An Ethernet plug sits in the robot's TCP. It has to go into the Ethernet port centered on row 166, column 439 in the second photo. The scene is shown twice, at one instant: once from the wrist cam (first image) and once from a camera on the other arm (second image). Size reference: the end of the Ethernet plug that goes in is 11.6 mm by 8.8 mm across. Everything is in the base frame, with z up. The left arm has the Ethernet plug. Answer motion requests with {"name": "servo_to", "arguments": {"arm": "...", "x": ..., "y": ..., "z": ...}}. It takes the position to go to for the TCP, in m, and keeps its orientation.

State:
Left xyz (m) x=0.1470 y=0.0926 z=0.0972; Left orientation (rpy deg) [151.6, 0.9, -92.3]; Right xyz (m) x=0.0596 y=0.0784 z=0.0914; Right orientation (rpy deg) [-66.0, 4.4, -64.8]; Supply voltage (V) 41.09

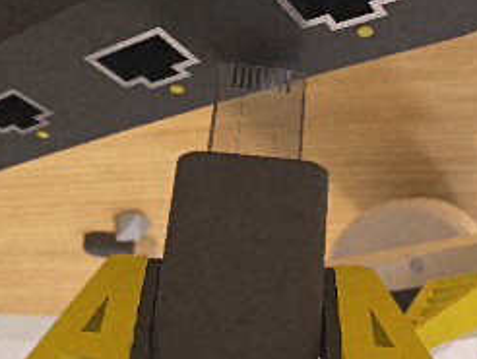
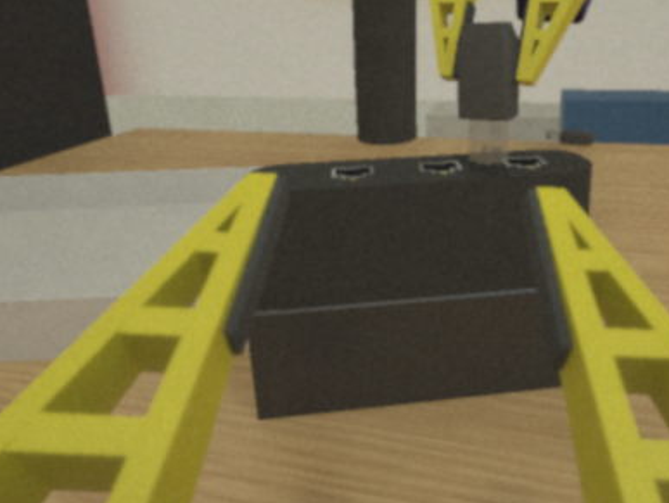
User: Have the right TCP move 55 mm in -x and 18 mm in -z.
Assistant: {"name": "servo_to", "arguments": {"arm": "right", "x": 0.0046, "y": 0.0784, "z": 0.0734}}

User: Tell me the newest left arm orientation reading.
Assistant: [151.6, 0.9, -92.3]
